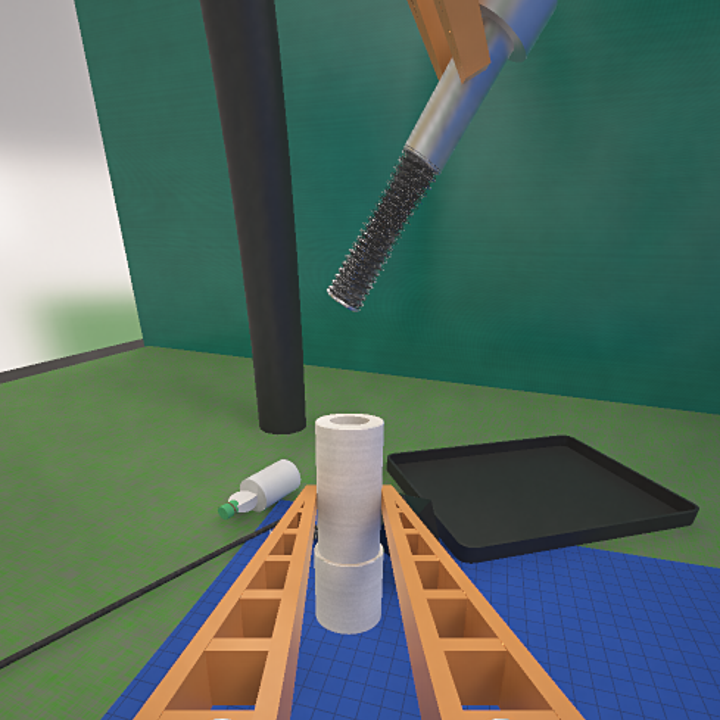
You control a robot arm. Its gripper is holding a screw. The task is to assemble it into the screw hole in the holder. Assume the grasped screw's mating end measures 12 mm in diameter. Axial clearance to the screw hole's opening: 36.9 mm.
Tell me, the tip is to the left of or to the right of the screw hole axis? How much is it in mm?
Left, 2 mm

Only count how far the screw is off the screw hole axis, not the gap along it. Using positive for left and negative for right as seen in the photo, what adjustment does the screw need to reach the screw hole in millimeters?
-2 mm

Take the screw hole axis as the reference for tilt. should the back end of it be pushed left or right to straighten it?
left

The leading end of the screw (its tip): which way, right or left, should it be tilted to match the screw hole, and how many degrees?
Right, 31.2°

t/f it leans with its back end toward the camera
true
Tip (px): (342, 301)
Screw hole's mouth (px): (349, 420)
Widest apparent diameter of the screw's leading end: 38 px
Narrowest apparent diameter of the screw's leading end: 7 px
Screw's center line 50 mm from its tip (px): (444, 121)
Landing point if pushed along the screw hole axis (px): (342, 420)
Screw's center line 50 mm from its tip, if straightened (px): (342, 96)
